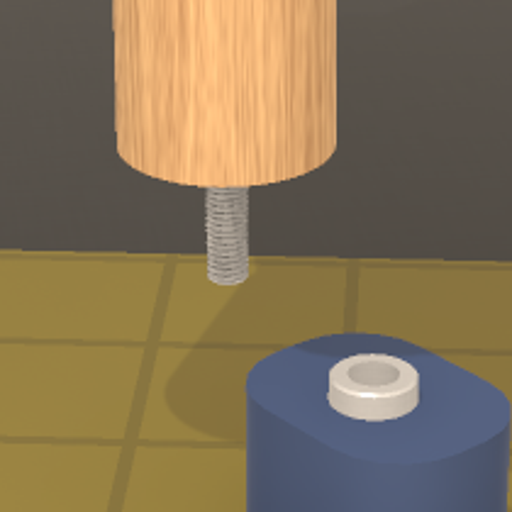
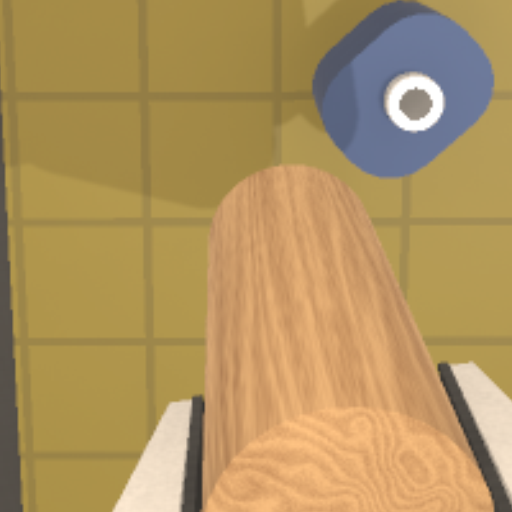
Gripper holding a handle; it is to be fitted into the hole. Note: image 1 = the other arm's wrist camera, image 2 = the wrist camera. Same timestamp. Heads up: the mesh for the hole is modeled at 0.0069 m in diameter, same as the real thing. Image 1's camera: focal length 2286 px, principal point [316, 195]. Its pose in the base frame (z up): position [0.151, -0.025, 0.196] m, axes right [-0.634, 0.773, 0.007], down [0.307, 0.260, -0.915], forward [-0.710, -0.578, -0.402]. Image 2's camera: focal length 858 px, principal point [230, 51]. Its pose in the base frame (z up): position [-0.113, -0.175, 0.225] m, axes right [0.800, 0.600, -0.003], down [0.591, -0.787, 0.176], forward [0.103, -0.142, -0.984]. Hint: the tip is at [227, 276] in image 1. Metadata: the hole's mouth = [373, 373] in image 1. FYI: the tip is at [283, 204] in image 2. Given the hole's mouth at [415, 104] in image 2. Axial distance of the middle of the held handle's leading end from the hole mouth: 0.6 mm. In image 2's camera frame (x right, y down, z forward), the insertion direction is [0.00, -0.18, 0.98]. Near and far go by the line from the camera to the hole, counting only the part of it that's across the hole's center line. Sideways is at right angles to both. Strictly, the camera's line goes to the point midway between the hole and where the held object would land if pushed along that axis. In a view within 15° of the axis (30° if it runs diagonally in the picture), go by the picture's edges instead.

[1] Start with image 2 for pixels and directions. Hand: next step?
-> Move the handle 3.32 cm right and 0.81 cm towards the camera. Then slide it straight in.
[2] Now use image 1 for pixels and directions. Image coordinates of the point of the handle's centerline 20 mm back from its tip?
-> [226, 146]
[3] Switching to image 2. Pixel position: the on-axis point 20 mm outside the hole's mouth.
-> [439, 130]
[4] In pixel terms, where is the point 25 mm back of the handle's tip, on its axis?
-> [292, 253]
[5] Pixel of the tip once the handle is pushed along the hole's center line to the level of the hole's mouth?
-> [282, 203]
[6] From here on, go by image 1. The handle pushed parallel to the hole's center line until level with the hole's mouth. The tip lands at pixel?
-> [227, 279]
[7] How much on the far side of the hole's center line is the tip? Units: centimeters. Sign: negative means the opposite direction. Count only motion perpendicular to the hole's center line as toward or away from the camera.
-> 2.78
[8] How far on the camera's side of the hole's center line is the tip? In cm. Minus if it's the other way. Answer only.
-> -2.78
